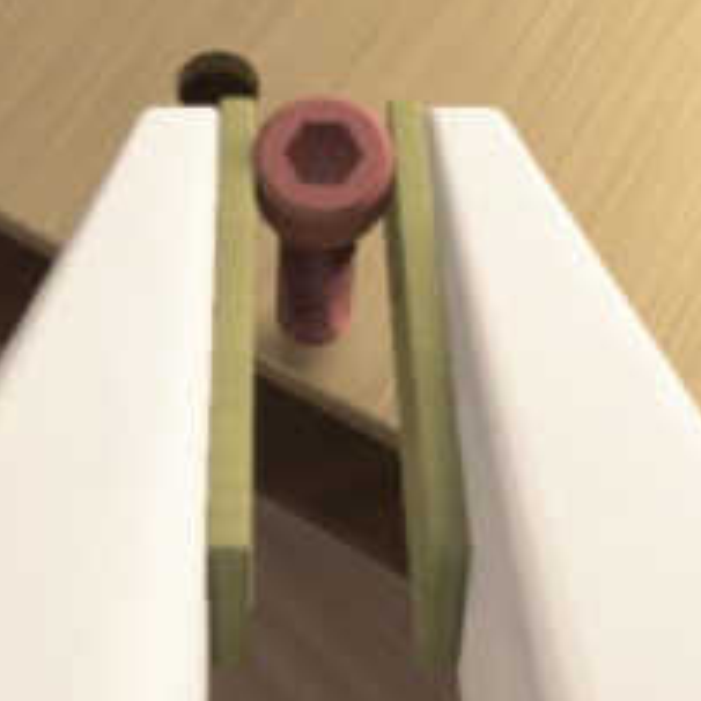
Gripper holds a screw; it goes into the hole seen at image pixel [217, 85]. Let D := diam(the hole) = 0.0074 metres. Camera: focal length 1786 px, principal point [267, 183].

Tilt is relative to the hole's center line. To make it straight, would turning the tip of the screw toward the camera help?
Yes
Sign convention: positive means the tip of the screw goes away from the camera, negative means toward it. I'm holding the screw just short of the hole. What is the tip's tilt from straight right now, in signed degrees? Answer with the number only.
5.7
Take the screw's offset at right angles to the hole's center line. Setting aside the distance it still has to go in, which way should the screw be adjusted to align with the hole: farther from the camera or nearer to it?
Farther
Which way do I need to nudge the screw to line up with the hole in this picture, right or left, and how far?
Left, 8.9 mm
